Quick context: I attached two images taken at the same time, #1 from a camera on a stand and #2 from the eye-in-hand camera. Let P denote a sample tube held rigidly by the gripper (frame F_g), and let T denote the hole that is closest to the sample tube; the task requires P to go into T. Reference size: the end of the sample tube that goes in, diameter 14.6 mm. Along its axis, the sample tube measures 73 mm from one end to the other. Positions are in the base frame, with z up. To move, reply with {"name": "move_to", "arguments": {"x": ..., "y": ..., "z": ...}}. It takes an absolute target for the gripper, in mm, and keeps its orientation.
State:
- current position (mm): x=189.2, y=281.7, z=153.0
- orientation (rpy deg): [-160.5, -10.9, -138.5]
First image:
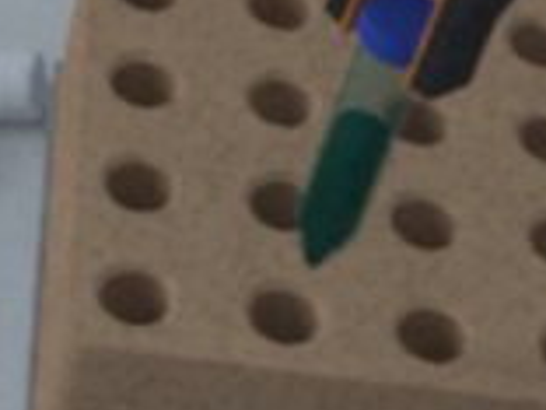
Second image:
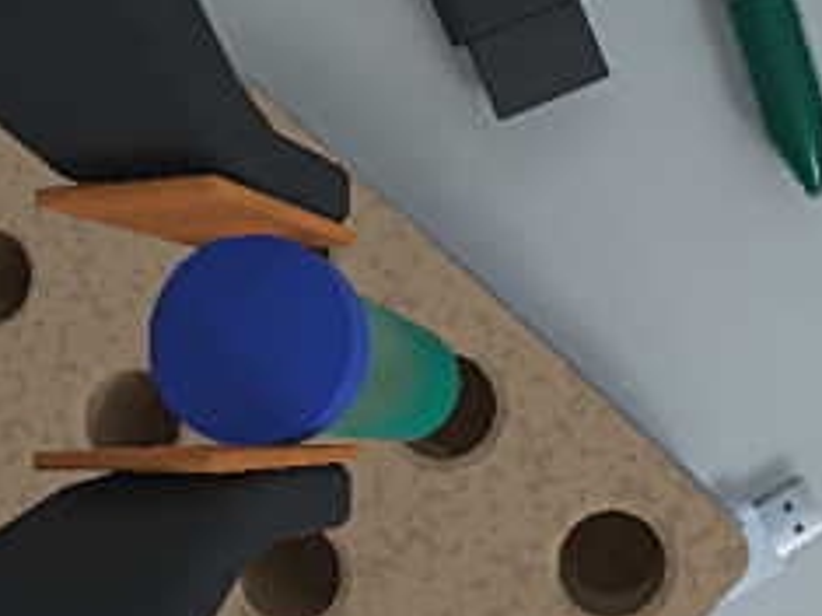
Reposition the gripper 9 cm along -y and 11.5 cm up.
{"name": "move_to", "arguments": {"x": 189.2, "y": 191.7, "z": 268.0}}
